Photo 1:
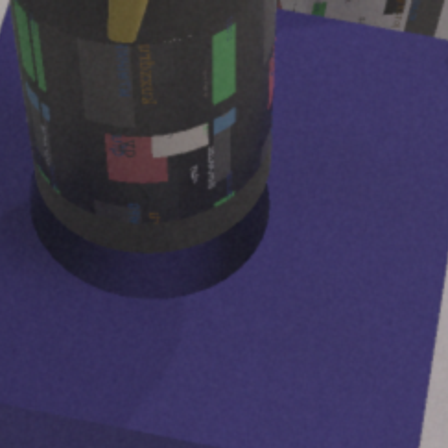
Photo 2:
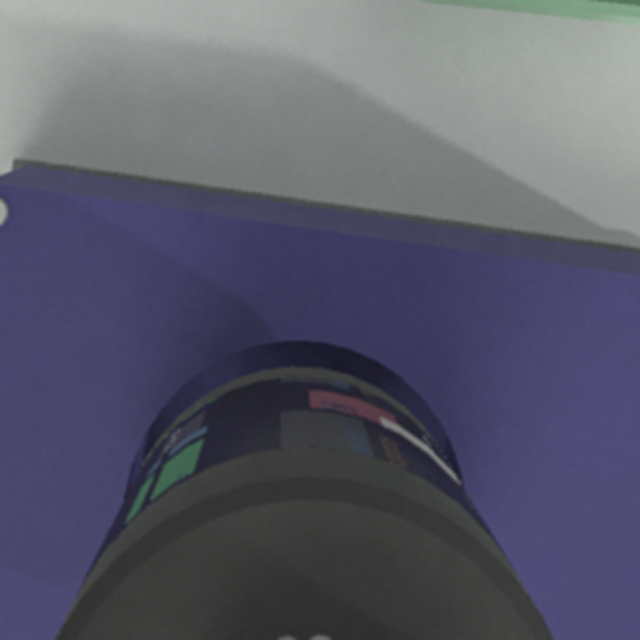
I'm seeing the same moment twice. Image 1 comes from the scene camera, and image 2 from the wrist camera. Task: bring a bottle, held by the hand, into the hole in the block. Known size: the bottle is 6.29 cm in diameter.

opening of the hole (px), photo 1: [149, 198]
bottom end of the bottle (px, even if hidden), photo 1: [152, 163]
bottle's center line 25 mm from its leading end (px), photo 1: [148, 97]
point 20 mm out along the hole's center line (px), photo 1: [153, 151]
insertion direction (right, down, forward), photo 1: [-0.03, 0.45, 0.89]
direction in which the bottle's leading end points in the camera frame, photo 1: [0.07, 0.48, 0.88]
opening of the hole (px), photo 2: [295, 519]
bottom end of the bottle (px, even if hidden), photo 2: [294, 550]
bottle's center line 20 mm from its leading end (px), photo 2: [295, 584]
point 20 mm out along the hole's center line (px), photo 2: [294, 560]
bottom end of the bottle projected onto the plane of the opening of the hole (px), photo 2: [295, 519]
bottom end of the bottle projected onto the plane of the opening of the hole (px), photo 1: [149, 198]

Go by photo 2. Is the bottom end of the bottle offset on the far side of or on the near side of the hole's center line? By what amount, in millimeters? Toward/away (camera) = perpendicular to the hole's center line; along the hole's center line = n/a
0.0 mm

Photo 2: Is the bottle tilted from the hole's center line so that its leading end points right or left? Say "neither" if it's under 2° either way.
neither

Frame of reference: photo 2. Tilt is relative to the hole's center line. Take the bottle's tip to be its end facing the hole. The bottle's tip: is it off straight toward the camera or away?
Away, by 6°.

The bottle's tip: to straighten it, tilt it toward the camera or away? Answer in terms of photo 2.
Toward, by 6°.

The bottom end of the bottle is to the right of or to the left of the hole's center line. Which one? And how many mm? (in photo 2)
0.0 mm
